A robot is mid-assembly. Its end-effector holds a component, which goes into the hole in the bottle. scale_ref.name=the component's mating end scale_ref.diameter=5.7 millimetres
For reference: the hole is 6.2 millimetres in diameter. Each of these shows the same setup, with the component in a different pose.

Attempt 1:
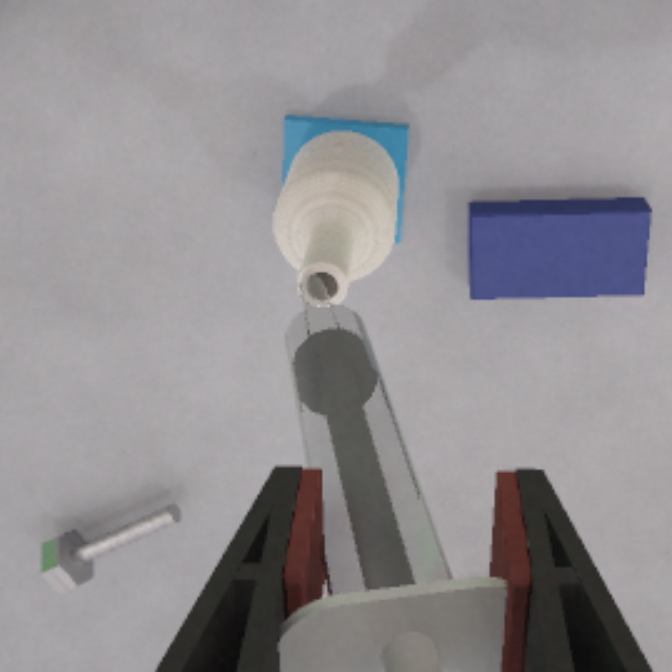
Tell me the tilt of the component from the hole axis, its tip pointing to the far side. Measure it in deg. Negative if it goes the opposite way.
4
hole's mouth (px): (322, 286)
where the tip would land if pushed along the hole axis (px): (313, 280)

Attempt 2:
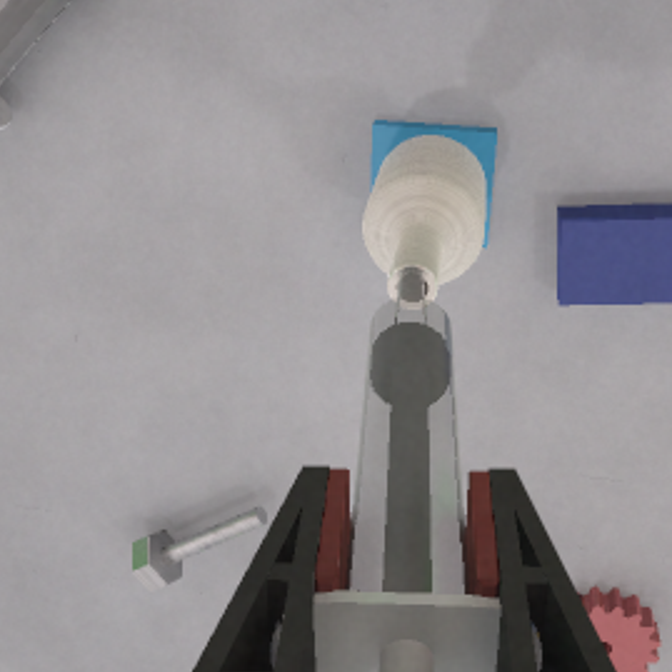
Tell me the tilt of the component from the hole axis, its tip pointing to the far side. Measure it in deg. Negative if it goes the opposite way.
0
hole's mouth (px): (412, 288)
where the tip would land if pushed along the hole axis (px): (411, 275)

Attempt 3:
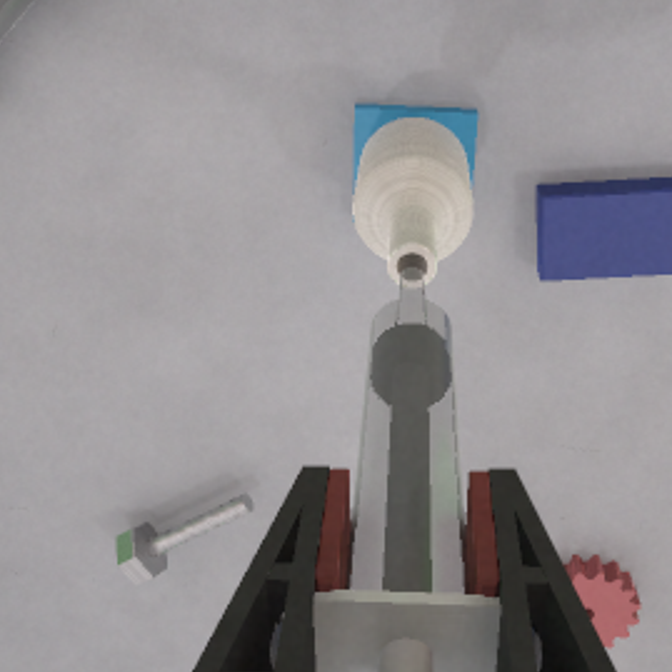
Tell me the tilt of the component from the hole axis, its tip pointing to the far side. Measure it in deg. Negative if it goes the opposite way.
0
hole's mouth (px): (412, 267)
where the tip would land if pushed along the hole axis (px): (412, 267)

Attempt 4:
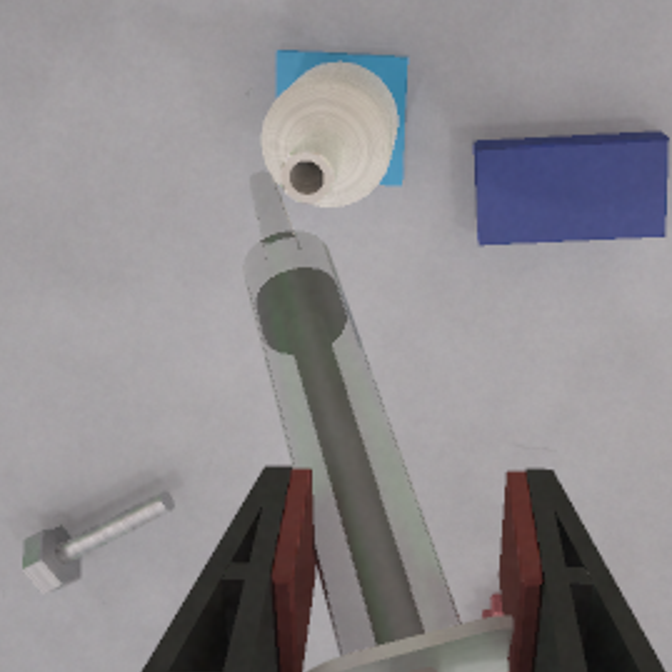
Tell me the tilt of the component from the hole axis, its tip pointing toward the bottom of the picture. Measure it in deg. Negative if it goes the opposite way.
-24
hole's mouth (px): (306, 177)
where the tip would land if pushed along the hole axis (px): (265, 177)

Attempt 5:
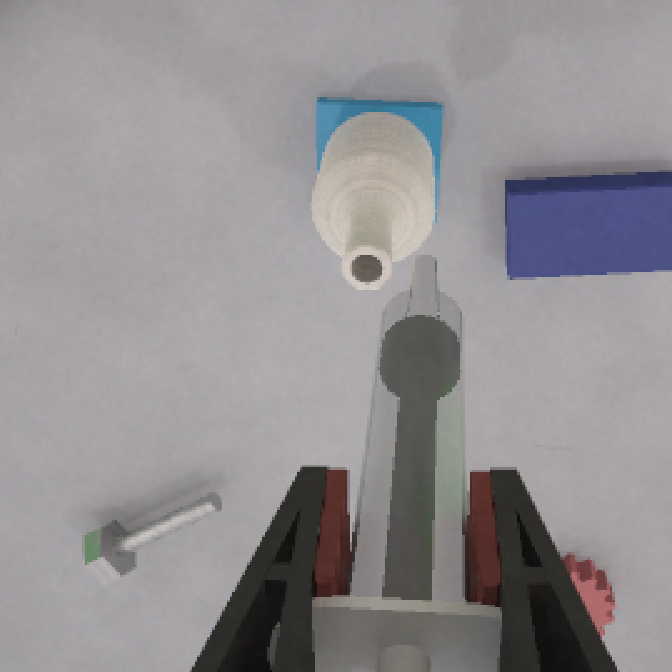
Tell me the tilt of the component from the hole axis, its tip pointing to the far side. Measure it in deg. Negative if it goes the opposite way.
-1
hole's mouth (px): (366, 268)
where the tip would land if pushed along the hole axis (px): (425, 263)

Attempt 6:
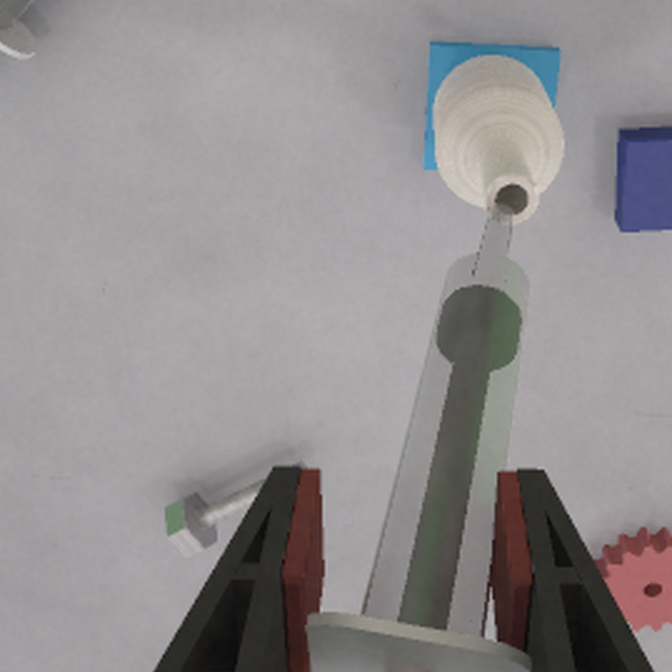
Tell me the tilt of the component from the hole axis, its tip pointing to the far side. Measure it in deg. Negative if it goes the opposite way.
-9
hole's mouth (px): (511, 199)
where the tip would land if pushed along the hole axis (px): (500, 212)

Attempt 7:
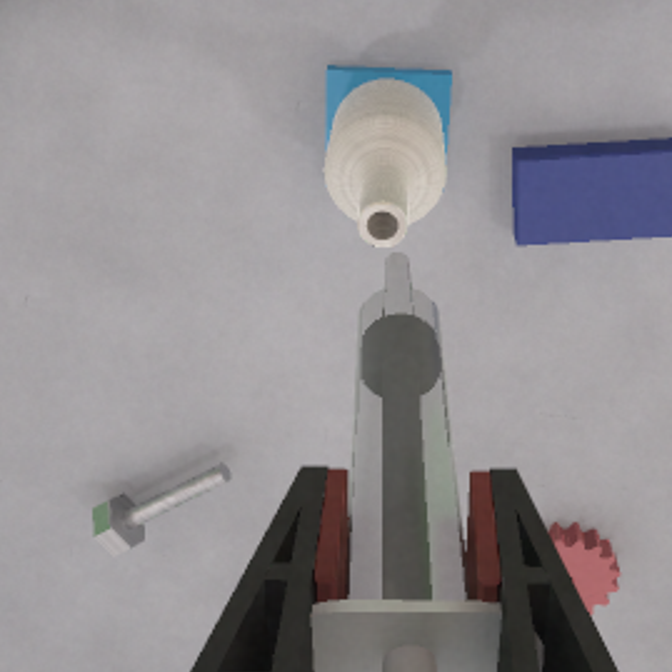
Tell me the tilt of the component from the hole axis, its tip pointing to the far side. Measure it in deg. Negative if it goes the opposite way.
-2
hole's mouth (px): (382, 225)
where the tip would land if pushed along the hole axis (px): (397, 248)

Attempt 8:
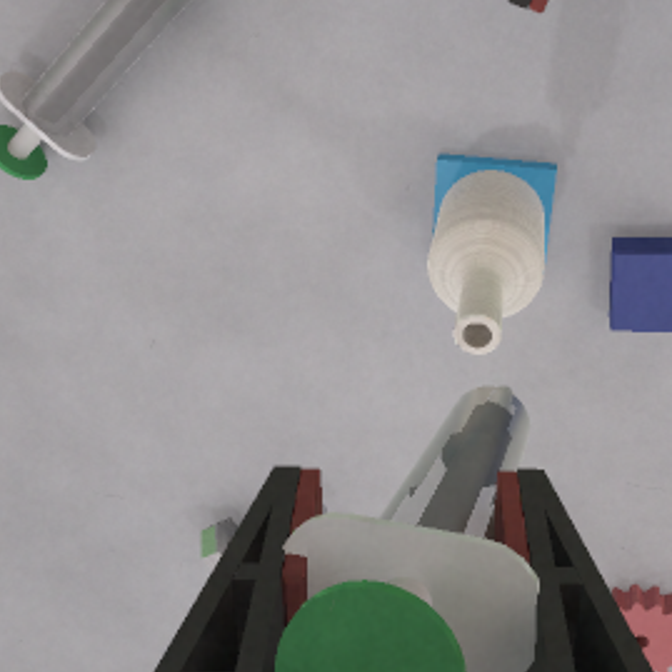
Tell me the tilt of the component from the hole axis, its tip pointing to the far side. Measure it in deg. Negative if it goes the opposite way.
22
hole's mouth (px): (477, 335)
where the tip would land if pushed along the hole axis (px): (505, 361)
